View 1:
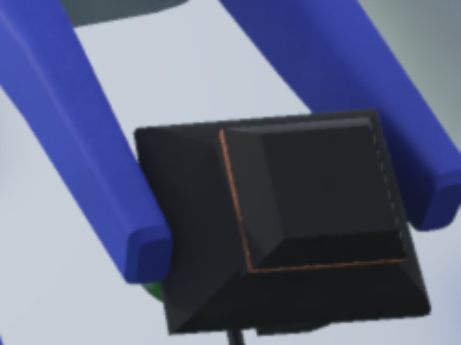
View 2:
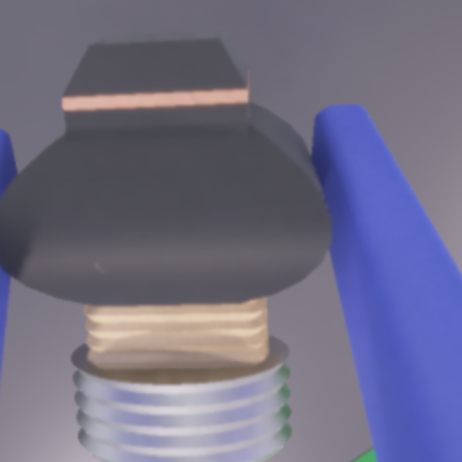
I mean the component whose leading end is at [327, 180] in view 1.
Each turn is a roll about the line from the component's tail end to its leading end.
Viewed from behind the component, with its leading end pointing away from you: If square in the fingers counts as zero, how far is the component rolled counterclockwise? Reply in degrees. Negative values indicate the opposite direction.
6
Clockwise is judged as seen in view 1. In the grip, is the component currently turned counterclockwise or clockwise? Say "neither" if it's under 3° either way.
clockwise
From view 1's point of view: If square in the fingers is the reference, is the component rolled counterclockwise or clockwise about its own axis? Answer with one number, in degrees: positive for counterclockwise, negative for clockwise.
-6
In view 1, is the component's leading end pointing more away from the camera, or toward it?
toward
